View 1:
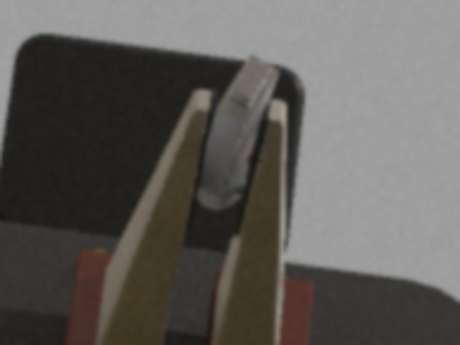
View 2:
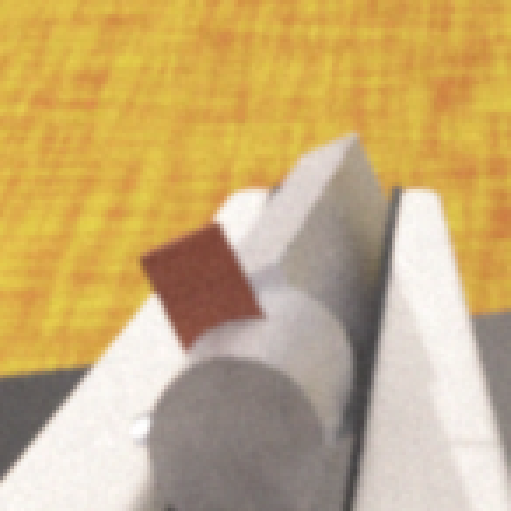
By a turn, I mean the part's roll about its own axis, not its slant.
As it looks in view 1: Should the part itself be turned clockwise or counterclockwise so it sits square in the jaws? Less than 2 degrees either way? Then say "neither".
counterclockwise
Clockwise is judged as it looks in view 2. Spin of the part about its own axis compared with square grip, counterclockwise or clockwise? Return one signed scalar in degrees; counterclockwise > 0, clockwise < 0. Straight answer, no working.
+24
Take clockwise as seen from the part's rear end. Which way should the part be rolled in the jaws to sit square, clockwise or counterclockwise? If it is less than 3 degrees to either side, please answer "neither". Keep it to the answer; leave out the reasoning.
clockwise
